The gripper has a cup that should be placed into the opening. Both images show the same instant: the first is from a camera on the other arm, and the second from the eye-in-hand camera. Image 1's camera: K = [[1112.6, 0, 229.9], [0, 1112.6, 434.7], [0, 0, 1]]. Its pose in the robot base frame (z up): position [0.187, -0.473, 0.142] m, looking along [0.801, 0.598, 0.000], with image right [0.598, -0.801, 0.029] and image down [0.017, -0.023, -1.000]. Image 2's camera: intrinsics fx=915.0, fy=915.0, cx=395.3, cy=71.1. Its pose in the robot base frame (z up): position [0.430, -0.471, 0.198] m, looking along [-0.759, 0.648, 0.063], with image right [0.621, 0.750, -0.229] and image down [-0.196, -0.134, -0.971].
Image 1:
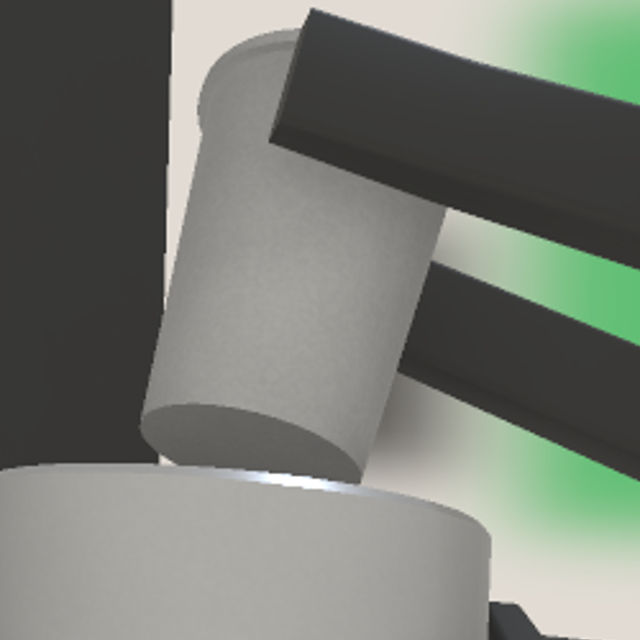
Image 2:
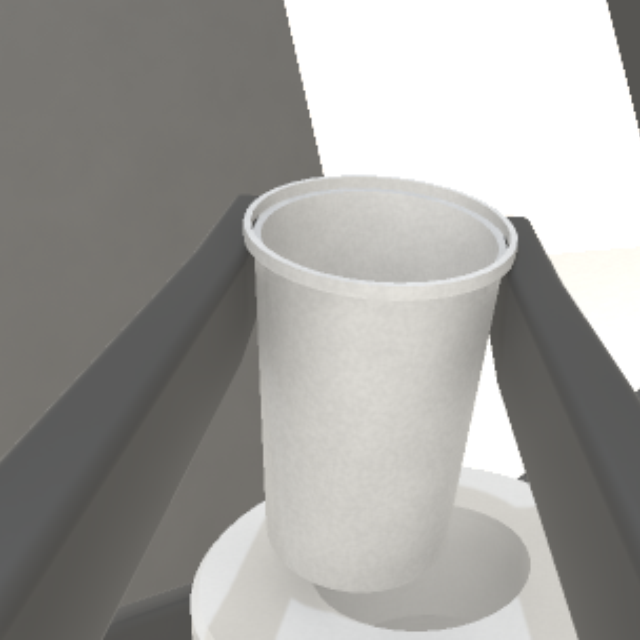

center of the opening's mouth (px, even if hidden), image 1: [228, 515]
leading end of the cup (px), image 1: [249, 455]
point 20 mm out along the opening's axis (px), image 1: [241, 372]
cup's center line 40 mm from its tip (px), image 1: [318, 195]
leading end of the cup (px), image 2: [357, 521]
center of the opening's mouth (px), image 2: [420, 559]
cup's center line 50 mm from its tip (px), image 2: [380, 230]
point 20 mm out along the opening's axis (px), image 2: [415, 437]
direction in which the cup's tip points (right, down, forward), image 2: [-0.08, 0.97, 0.23]
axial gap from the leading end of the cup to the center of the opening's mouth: 6.6 mm
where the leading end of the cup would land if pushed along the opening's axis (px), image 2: [359, 561]
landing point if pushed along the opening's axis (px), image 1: [245, 506]

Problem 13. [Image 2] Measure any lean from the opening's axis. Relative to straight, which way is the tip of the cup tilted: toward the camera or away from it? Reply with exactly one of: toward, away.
away

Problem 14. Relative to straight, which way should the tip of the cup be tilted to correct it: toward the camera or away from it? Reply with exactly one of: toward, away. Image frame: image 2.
toward

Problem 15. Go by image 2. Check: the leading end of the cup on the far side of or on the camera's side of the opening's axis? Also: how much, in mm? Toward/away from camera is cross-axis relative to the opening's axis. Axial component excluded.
far side, 0.5 mm

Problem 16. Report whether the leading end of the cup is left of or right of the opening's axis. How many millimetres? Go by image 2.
left, 9.8 mm

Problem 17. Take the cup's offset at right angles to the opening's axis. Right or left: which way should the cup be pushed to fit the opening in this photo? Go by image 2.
It should be pushed to the right.

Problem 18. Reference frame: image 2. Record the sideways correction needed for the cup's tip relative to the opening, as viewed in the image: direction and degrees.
Right, 6°

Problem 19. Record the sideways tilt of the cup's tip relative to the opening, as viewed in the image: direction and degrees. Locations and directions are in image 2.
Left, 6°
